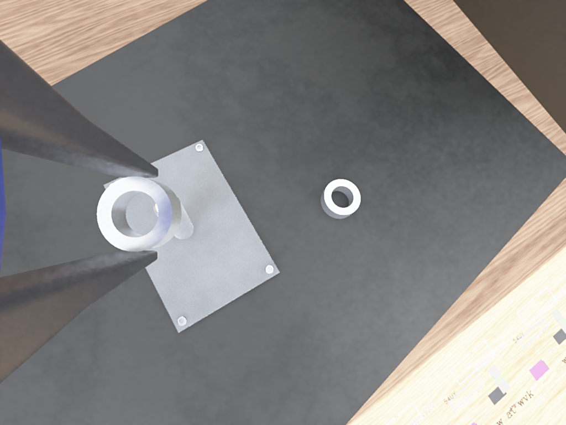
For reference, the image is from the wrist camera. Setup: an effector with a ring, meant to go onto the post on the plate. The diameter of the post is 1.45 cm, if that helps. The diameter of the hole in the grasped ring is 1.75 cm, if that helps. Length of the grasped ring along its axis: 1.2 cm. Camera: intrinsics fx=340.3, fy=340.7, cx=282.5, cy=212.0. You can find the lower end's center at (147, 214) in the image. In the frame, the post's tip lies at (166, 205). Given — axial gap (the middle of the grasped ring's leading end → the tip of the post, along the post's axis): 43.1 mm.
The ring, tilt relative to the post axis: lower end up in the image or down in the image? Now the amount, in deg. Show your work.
Lower end at (147, 214)
10 mm back along its center line: (136, 214)
If it were straight, that would be at (140, 207)
The difference has a component of 6.8 px down in the image
At about 2.58 px/mm, that's 6.8 / 2.58 = 2.6 mm
Its rear end leans asin(2.6 / 10) = 15° that way, so its lower end points up in the image
Final answer: up, 15°
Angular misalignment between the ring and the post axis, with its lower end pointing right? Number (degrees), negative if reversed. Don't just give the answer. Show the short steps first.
Lower end at (147, 214)
10 mm back along its center line: (136, 214)
If it were straight, that would be at (140, 207)
The difference has a component of 3.4 px left
At about 2.78 px/mm, that's 3.4 / 2.78 = 1.2 mm
Its rear end leans asin(1.2 / 10) = 7° that way, so its lower end points right
Final answer: 7
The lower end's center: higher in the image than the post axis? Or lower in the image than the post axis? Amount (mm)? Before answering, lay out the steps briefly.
Lower end at (147, 214), post at (166, 205)
Gap along the axis ≈ 43.1 mm
Pushed straight on, it lands at (168, 235)
Its miss has a component of 30.6 px down in the image
Scale that way ≈ 1.83 px/mm
Offset = 30.6 / 1.83 = 16.7 mm
Final answer: lower, 16.7 mm
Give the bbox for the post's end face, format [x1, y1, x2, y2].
[155, 195, 177, 215]
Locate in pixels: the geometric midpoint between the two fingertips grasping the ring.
(139, 214)
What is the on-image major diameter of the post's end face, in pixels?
22 px
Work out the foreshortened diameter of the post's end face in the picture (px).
20 px
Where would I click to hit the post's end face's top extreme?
(167, 195)
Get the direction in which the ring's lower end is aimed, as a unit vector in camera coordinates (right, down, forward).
[0.00, 0.01, 1.00]
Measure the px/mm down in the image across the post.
1.8
